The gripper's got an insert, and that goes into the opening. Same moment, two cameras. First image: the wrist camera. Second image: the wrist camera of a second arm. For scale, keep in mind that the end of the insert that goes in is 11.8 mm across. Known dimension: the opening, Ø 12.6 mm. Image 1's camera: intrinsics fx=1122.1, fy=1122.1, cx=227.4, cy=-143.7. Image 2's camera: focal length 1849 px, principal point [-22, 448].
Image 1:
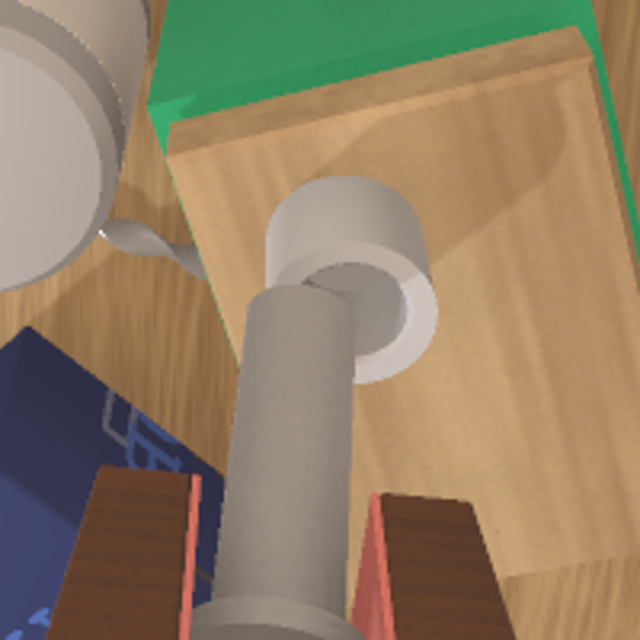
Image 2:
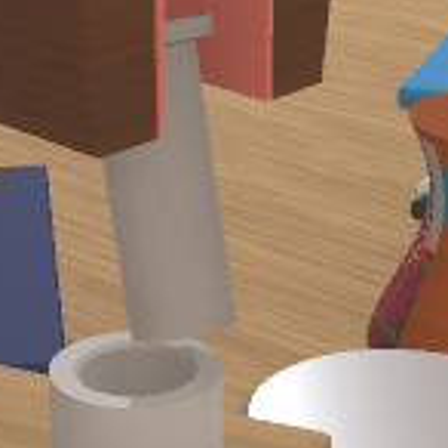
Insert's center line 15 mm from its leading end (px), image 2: [162, 193]
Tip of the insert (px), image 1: [301, 318]
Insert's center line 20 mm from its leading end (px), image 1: [286, 510]
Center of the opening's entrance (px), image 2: [135, 368]
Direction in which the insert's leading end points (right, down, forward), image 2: [0.18, 0.96, 0.22]
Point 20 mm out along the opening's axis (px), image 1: [365, 462]
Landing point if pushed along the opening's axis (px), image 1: [300, 297]
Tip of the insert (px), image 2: [183, 328]
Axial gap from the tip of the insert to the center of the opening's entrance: 3.3 mm
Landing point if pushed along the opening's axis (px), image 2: [183, 356]
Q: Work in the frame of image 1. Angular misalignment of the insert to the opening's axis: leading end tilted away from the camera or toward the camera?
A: Toward
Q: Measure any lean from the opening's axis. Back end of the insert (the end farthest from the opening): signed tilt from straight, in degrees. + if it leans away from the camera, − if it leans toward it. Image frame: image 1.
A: 16°
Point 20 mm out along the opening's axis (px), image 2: [132, 195]
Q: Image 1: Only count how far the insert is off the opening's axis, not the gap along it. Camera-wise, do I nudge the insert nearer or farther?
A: farther
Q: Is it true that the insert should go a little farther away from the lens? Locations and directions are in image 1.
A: Yes
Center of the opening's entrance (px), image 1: [351, 314]
